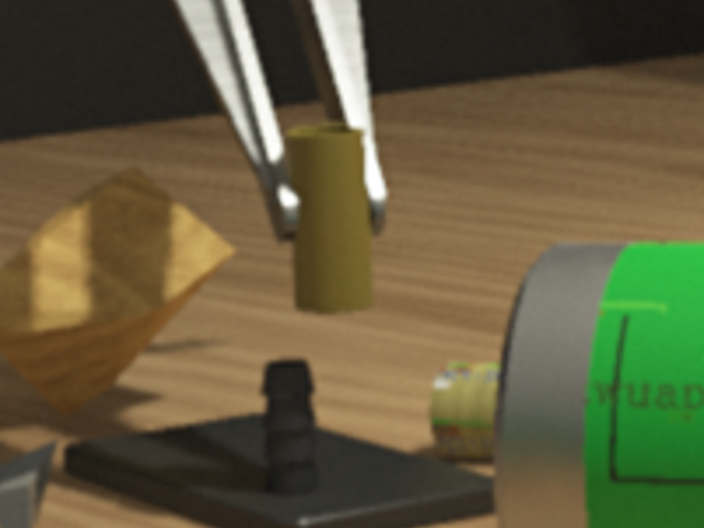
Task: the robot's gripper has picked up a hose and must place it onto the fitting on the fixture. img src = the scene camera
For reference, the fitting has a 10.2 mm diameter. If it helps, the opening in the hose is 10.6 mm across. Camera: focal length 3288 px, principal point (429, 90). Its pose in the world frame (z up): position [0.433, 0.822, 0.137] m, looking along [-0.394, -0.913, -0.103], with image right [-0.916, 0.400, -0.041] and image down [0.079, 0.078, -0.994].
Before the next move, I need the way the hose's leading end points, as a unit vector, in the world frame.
[-0.02, -0.03, -1.00]
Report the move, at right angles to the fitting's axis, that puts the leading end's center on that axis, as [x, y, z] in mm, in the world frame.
[7.2, -6.3, 0.0]
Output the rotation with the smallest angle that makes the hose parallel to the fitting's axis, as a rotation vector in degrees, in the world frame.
[2, -1, 0]
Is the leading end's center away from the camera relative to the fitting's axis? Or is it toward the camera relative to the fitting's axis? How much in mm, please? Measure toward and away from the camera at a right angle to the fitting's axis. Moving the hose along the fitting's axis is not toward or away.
Hard to tell from this view: somewhere between 6 mm toward and 8 mm away. A closer look or another angle would help.
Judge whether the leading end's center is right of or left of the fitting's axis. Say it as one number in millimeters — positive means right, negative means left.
9
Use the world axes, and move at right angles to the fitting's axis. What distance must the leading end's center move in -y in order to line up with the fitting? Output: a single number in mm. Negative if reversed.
6
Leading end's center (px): (334, 306)
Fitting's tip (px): (286, 362)
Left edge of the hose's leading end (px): (294, 308)
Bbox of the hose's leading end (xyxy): [295, 298, 373, 314]
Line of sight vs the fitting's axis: 79°
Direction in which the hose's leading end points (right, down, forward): [0.04, 0.99, 0.14]
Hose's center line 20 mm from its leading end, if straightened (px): (329, 195)
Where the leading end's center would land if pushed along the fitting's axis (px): (337, 363)
